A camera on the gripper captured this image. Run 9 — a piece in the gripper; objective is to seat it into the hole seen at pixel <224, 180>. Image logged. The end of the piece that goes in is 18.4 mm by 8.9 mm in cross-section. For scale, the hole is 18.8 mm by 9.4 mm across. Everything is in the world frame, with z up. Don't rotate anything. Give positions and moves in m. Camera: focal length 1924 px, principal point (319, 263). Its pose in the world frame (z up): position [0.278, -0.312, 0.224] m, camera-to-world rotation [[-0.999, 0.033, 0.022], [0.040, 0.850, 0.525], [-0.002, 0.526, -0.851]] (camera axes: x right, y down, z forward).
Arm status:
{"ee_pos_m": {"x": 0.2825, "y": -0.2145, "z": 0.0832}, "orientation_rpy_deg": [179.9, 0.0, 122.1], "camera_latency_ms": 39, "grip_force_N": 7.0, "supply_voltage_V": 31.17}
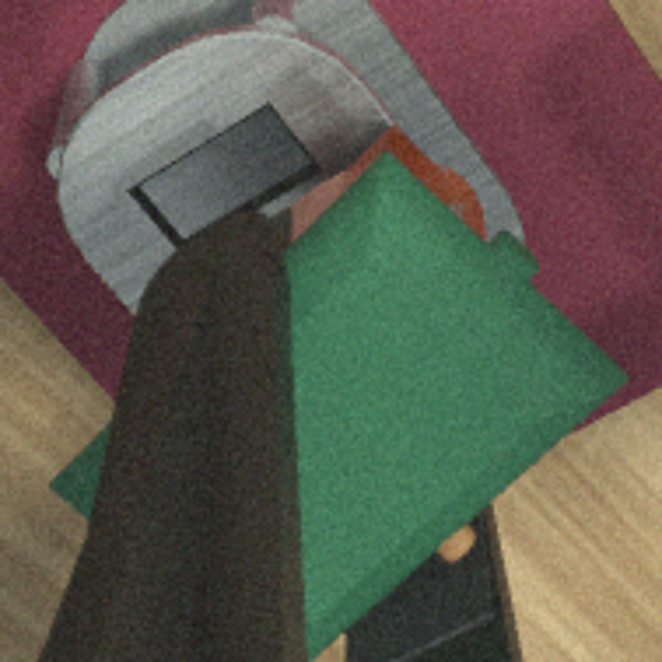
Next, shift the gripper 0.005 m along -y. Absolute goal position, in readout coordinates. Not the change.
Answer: {"x": 0.2825, "y": -0.2195, "z": 0.0832}

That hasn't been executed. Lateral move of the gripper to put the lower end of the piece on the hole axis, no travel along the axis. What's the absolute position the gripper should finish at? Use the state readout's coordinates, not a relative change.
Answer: {"x": 0.2984, "y": -0.2157, "z": 0.0832}
